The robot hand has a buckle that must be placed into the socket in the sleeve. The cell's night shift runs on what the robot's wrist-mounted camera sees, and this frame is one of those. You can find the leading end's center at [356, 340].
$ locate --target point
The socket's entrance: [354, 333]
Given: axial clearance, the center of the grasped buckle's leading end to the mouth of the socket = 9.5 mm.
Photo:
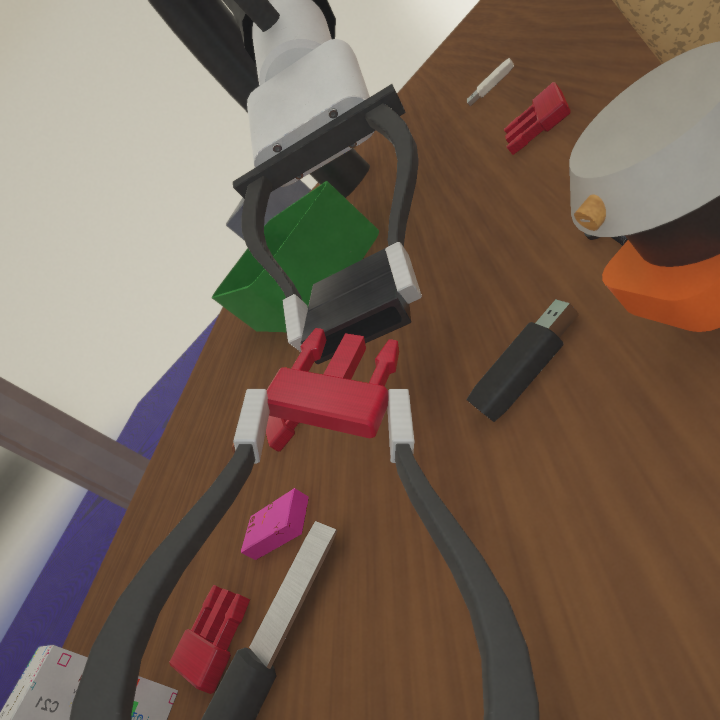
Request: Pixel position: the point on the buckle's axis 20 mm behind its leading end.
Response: [336, 378]
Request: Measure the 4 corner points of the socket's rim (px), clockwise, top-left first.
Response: [308, 344], [394, 304], [403, 320], [318, 359]
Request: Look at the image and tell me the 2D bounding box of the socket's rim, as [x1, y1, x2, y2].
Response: [308, 304, 403, 359]
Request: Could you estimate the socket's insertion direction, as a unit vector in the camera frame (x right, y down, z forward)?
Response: [0.02, -0.59, 0.81]
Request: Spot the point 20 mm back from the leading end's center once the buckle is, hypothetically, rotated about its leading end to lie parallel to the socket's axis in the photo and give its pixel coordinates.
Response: [354, 372]
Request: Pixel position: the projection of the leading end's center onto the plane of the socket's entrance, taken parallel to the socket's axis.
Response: [357, 326]
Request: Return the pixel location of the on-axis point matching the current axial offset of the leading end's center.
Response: [354, 346]
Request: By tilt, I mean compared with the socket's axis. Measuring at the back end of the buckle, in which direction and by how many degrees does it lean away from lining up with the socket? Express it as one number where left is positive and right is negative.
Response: +18°
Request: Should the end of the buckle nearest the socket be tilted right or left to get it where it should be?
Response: left
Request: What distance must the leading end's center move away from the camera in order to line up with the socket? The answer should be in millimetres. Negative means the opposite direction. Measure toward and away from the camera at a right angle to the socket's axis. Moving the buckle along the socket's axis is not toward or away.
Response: 3.1
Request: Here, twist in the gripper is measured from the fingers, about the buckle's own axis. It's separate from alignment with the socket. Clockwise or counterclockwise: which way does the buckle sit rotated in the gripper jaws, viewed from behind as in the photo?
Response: Counterclockwise
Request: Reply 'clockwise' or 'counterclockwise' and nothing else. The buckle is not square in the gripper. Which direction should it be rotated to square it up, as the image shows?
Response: clockwise
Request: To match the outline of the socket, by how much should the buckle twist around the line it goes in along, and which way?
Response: Anticlockwise, 23°.
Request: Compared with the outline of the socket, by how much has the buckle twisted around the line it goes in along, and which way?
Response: Clockwise, 23°.
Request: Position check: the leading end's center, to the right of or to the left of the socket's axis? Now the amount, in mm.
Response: right, 0.7 mm
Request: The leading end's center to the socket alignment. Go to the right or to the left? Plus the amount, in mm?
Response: left, 0.7 mm
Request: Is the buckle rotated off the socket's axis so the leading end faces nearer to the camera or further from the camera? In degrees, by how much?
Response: nearer, 14°
